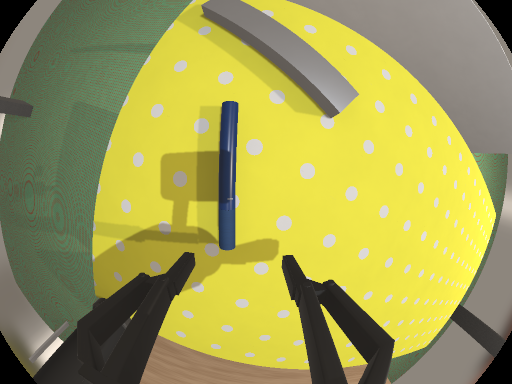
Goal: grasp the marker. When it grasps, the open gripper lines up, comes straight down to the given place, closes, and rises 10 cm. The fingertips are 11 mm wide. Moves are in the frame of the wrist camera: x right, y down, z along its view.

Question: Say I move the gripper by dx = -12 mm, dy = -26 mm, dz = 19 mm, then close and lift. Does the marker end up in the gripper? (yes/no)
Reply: no

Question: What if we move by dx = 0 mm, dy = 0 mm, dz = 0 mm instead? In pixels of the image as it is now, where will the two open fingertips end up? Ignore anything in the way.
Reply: [195, 259] and [281, 261]
